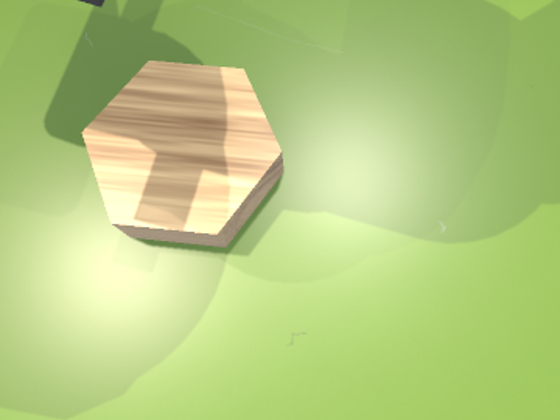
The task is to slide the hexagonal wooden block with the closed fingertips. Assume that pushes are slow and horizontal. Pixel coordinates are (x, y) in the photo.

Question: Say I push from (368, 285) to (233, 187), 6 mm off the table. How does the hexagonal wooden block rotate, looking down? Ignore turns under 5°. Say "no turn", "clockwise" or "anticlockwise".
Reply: no turn

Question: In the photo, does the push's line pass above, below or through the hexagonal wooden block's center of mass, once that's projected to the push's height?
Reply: Through it

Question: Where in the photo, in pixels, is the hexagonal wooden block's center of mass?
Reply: (187, 152)

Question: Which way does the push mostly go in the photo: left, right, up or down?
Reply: left
